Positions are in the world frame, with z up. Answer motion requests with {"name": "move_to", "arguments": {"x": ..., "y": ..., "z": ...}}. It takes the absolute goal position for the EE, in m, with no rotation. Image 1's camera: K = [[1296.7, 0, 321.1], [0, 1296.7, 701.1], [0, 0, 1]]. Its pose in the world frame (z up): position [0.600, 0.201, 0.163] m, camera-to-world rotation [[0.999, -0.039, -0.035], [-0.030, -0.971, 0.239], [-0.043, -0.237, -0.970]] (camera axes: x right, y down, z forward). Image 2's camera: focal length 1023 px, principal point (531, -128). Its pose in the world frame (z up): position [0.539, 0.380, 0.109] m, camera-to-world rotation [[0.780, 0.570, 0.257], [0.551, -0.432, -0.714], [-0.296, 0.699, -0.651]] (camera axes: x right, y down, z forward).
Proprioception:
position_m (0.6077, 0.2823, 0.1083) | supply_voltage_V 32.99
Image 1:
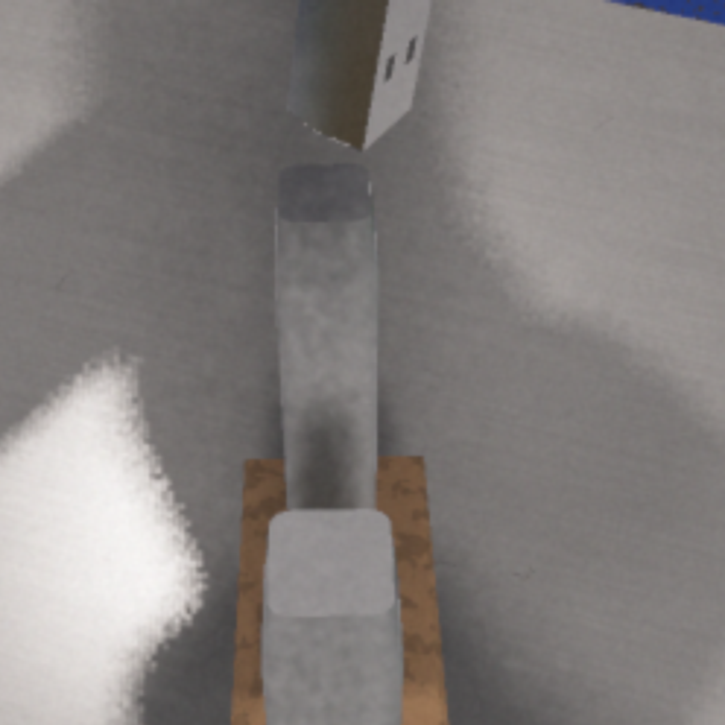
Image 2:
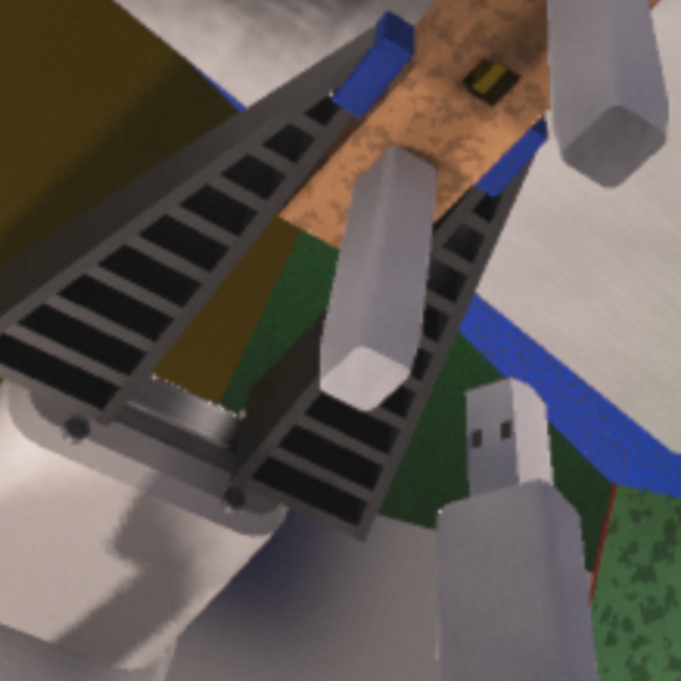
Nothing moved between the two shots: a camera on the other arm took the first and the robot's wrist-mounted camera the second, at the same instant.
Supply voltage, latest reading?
32.99 V
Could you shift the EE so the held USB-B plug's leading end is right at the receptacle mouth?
{"name": "move_to", "arguments": {"x": 0.6042, "y": 0.2535, "z": 0.0571}}
